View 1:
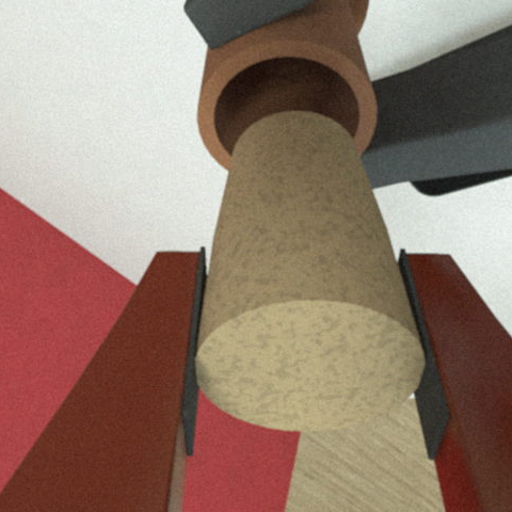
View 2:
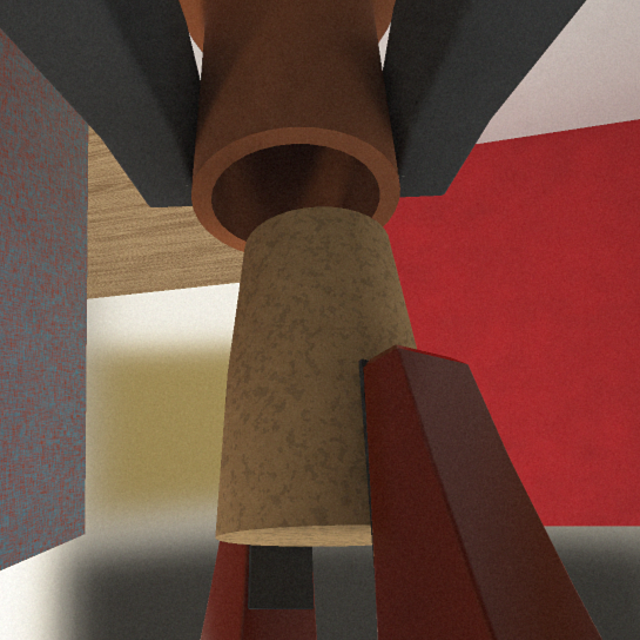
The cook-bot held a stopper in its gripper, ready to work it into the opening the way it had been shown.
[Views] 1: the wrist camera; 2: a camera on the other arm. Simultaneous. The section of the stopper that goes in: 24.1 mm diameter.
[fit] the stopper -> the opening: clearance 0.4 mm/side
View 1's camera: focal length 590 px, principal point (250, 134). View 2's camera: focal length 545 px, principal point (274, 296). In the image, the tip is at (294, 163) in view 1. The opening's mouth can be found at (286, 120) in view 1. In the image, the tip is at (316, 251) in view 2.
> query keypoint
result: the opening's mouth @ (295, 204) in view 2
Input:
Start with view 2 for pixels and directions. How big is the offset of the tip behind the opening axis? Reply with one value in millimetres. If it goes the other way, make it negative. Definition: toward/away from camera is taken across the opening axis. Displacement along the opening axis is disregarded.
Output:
0

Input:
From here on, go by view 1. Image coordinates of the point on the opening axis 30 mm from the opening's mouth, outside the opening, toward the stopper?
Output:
(293, 252)

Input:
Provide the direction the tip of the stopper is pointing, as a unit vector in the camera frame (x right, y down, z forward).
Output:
[0.02, -0.59, 0.81]

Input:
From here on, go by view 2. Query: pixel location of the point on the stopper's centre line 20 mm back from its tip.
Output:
(324, 386)

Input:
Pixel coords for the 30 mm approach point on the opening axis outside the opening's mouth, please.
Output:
(301, 399)

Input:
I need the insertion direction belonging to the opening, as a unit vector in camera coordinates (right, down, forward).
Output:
[-0.01, -0.88, 0.48]

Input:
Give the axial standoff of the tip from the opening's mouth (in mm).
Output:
8

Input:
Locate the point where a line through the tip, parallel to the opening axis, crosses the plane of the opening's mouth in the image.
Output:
(314, 204)

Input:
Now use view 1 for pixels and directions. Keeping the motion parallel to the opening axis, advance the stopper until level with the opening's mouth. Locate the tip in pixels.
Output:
(292, 133)

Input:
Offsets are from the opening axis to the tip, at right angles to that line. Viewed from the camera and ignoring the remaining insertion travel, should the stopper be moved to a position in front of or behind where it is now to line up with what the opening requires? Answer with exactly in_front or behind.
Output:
in_front

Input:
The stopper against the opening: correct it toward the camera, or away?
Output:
toward the camera
